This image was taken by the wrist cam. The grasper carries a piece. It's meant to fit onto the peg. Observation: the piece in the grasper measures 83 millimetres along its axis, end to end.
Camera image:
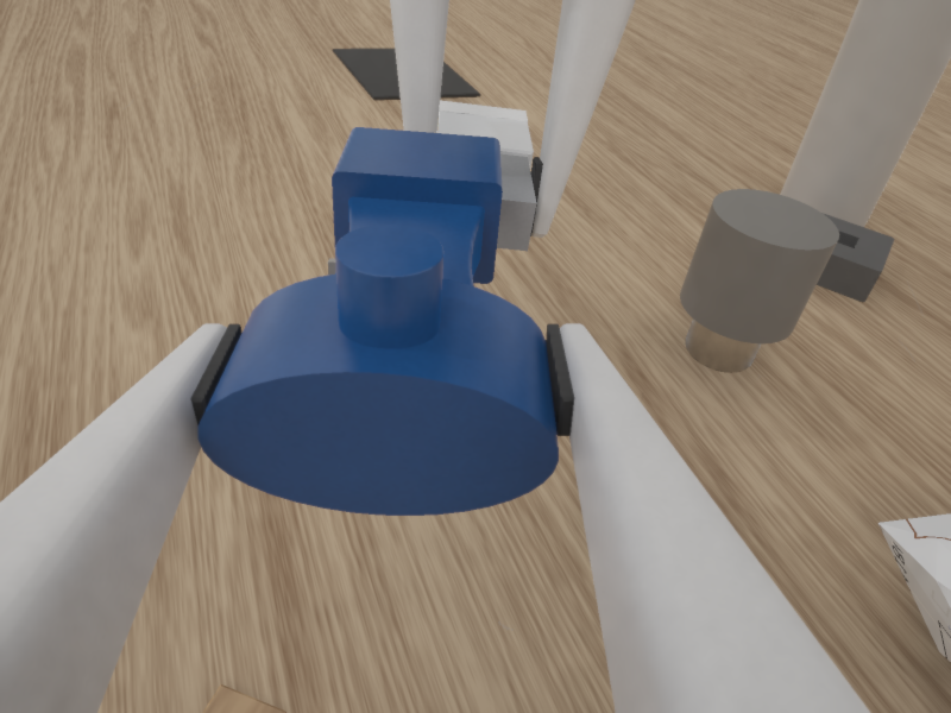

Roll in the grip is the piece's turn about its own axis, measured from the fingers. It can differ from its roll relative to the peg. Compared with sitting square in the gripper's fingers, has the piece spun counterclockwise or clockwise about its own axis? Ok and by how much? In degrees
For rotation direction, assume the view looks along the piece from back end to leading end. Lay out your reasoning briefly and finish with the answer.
Across its leading end, its midline runs from (352, 175) to (496, 185)
Square in the fingers, that would run from (352, 179) to (496, 181)
So it's rolled about 4° clockwise
Answer: Clockwise, 4°
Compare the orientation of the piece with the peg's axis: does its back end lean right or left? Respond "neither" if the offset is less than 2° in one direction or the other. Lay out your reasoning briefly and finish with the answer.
Leading end at (424, 180)
50 mm back along its center line: (403, 306)
If it were straight, that would be at (411, 306)
The difference has a component of 7.5 px left
At about 6.28 px/mm, that's 7.5 / 6.28 = 1.2 mm
Its back end leans asin(1.2 / 50) = 1° that way, so its leading end points right
Answer: neither
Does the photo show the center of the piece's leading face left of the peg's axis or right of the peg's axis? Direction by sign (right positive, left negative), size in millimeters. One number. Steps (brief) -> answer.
Leading end at (424, 180), peg at (484, 222)
Gap along the axis ≈ 3.0 mm
Pushed straight on, it lands at (425, 174)
Its miss has a component of 60.5 px left
Scale that way ≈ 4.47 px/mm
Offset = 60.5 / 4.47 = 13.5 mm
Answer: -13.5
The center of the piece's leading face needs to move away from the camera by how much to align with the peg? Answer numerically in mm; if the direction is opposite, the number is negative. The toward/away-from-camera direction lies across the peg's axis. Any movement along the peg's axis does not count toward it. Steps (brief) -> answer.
Leading end at (424, 180), peg at (484, 222)
Gap along the axis ≈ 3.0 mm
Pushed straight on, it lands at (425, 174)
Its miss has a component of 46.5 px toward the camera
Scale that way ≈ 4.16 px/mm
Offset = 46.5 / 4.16 = 11.2 mm
Answer: 11.2
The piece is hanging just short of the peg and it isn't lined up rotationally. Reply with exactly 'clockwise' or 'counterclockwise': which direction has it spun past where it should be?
counterclockwise
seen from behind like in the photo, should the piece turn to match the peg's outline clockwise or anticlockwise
clockwise
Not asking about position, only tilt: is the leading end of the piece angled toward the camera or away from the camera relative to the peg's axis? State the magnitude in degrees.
0°
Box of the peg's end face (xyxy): [434, 192, 536, 251]
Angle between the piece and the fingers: 3°
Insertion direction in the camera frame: [-0.01, -0.60, 0.80]
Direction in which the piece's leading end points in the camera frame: [0.01, -0.60, 0.80]
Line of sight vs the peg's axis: 26°
